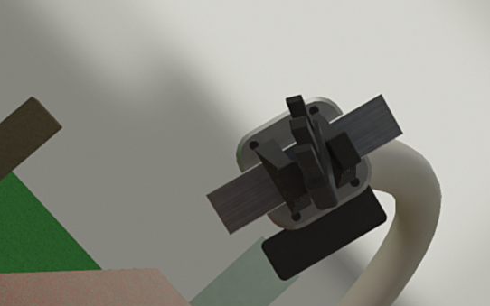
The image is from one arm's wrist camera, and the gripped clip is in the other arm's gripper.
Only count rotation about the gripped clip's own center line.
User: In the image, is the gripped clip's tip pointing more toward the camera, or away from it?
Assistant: Toward

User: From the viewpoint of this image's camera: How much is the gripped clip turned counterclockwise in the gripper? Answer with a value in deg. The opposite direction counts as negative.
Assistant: -19
